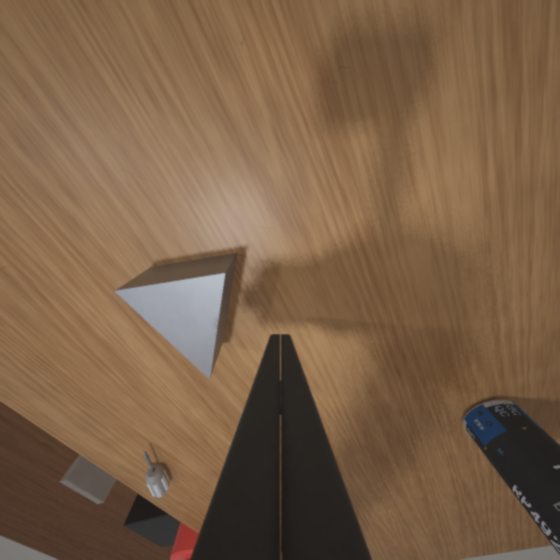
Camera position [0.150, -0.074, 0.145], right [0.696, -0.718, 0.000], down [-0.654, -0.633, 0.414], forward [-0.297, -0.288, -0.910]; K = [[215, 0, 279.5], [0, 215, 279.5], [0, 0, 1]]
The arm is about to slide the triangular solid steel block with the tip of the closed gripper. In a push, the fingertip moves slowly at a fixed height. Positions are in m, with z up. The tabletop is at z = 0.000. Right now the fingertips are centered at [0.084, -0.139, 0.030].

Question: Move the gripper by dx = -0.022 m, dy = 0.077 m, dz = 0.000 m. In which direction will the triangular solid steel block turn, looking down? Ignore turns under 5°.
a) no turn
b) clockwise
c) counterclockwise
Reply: c

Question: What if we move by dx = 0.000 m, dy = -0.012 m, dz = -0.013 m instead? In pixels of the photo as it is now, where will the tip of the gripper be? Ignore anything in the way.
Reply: [292, 333]

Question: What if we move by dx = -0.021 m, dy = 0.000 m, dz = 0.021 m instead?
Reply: [256, 377]
